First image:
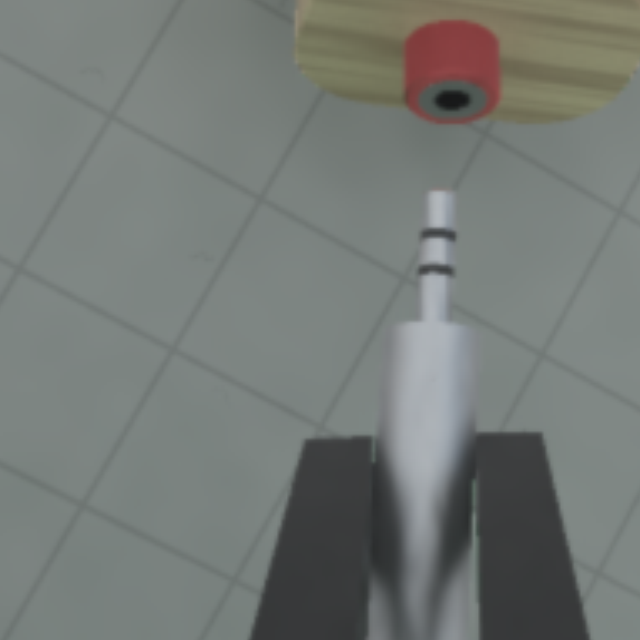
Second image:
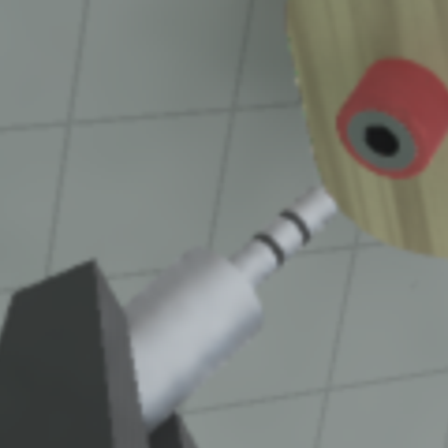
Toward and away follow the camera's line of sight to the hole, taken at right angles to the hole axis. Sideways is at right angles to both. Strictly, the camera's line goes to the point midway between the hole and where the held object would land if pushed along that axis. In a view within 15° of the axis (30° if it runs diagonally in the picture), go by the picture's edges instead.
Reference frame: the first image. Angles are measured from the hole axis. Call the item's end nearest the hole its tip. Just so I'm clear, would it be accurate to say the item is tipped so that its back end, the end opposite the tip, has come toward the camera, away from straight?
No
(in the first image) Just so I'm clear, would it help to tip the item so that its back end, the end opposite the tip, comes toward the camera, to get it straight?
Yes
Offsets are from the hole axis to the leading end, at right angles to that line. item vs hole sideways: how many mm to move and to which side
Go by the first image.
1.3 mm, right
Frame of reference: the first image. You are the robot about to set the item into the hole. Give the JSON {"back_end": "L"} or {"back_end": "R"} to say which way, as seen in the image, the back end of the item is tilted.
{"back_end": "L"}
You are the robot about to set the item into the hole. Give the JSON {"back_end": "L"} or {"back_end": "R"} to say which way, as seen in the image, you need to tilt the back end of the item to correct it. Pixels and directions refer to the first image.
{"back_end": "R"}
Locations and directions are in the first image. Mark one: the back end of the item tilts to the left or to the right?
left
